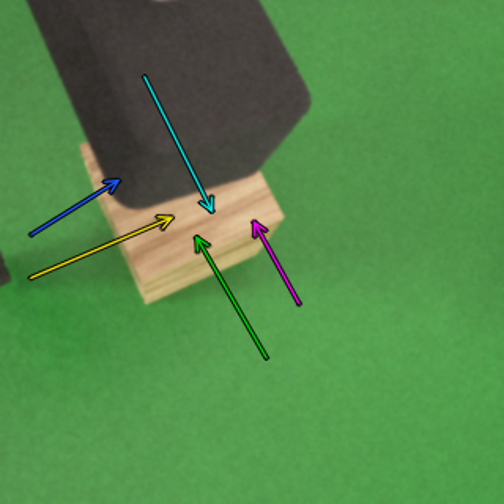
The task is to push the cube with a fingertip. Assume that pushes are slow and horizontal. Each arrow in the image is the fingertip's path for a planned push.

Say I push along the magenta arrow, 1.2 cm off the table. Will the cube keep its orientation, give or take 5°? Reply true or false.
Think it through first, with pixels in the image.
The push goes from (299, 303) to (254, 222).
In the image, it goes mostly up.
The center of mass is at (177, 205). Projected to the push's height, it's at (176, 214).
The push's line passes right of the center of mass.
Pushing up, right of the center of mass, turns it counterclockwise.
Answer: false
